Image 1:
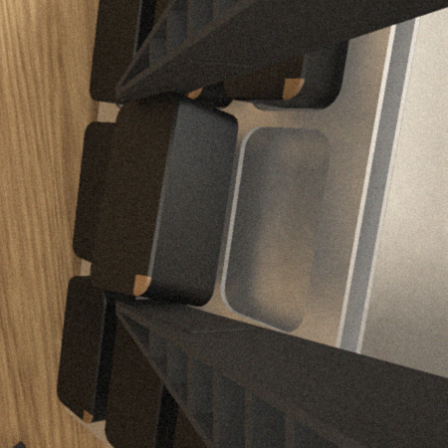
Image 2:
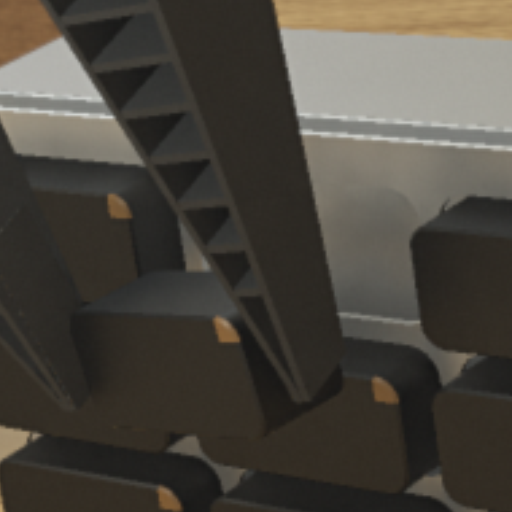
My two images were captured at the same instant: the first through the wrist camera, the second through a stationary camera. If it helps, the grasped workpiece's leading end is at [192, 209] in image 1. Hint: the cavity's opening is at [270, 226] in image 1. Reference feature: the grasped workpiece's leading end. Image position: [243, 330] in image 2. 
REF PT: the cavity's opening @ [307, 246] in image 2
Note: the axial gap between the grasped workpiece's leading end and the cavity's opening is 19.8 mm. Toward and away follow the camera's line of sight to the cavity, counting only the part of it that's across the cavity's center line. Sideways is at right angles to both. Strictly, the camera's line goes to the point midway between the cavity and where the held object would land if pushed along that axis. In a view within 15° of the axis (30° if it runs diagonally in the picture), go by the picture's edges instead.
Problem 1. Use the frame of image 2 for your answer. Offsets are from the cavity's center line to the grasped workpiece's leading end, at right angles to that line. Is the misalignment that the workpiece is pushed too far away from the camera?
Yes
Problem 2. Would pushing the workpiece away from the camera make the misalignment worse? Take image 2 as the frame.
Yes
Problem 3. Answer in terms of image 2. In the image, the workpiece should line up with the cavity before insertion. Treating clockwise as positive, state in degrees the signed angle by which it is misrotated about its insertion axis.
-9°
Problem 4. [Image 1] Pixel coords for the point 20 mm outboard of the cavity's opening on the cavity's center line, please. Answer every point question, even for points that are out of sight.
[218, 226]
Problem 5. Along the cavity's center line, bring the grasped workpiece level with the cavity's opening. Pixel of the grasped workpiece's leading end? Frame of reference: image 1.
[242, 210]
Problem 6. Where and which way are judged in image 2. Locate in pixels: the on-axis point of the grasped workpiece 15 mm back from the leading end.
[187, 361]
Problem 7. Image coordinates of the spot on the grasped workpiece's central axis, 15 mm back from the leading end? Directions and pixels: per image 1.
[150, 197]
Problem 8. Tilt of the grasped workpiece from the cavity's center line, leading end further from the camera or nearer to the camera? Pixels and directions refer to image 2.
nearer
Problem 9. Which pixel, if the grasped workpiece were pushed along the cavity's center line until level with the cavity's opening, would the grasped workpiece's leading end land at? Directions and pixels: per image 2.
[302, 292]
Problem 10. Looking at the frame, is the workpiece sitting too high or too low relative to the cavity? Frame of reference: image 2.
Too low
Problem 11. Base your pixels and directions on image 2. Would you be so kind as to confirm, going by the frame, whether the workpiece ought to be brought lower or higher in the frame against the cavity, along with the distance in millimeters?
Higher, 7 mm
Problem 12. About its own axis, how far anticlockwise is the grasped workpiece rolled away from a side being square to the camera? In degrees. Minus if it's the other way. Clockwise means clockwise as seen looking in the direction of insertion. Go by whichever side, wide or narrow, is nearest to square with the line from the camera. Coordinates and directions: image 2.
-20
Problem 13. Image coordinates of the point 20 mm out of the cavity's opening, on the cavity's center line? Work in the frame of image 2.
[247, 284]
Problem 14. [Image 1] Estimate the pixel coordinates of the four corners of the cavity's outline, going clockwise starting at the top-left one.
[244, 125], [334, 129], [300, 339], [217, 306]
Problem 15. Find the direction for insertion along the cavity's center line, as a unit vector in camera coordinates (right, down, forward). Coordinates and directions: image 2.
[0.66, -0.38, 0.64]
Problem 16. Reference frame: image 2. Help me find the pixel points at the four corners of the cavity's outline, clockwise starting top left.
[186, 169], [415, 190], [433, 327], [208, 299]
